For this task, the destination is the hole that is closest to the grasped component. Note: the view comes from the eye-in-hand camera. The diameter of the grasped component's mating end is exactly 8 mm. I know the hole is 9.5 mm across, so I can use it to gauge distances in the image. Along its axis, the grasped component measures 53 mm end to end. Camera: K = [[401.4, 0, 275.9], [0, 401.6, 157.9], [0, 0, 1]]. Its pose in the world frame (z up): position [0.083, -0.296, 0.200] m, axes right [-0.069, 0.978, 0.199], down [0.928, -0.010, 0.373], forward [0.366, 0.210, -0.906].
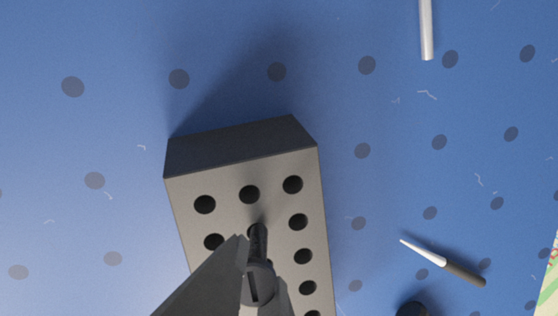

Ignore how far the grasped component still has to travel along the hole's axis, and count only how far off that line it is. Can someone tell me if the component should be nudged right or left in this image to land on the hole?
It should be nudged left.
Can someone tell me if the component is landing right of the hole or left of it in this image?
It's landing right of it.
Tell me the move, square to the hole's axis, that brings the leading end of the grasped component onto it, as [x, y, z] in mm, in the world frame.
[0.8, -0.9, 0.0]
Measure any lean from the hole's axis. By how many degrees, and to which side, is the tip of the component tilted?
8° to the right
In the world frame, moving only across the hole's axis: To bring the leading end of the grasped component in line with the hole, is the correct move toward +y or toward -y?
-y
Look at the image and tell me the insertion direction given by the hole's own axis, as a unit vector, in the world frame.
[0.00, 0.00, -1.00]
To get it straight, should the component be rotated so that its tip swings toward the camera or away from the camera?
Toward the camera
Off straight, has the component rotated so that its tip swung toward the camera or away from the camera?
Away from the camera
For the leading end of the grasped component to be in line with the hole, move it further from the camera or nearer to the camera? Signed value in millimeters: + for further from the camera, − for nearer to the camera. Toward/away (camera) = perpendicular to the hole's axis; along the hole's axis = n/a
0.5
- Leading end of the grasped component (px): (259, 231)
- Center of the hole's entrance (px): (256, 231)
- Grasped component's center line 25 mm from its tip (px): (256, 253)
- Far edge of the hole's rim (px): (259, 240)
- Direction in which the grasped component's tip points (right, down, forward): [0.00, -0.15, 0.99]
